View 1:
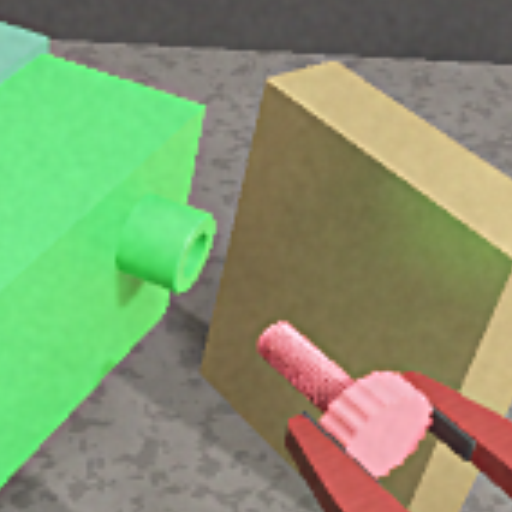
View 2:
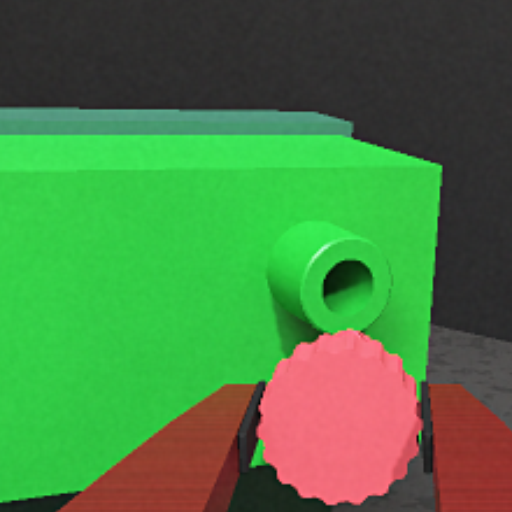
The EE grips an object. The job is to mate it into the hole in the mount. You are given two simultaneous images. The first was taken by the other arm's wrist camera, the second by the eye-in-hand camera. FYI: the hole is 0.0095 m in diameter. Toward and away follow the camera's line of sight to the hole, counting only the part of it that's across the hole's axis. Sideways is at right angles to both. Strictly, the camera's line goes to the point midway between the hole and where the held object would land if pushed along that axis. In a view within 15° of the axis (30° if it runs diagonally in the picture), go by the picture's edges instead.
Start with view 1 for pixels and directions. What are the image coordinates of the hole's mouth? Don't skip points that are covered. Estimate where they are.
(195, 255)
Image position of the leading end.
(273, 339)
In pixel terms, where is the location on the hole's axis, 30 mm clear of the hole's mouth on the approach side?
(334, 307)
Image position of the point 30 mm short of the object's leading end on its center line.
(374, 429)
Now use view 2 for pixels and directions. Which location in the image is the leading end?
(349, 355)
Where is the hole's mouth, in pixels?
(348, 287)
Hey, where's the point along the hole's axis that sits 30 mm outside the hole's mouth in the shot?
(444, 338)
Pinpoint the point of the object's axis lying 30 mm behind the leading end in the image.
(340, 420)
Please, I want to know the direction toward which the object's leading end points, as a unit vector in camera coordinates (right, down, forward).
[0.00, -0.29, 0.96]
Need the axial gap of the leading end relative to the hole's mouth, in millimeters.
23 mm
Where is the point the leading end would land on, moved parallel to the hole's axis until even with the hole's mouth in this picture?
(283, 313)
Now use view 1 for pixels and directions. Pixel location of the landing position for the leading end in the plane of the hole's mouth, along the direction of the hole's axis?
(166, 296)
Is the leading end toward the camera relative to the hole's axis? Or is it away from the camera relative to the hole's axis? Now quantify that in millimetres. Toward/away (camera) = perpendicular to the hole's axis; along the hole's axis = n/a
toward, 7 mm
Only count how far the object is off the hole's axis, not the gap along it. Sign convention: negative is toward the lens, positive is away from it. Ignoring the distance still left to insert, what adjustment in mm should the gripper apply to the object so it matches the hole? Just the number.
7
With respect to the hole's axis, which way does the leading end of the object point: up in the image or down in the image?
up
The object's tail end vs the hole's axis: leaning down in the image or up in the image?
down
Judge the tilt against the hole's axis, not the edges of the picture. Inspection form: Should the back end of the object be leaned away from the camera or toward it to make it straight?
The back end should be leaned 25.6° away from the camera.
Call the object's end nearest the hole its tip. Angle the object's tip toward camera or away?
toward
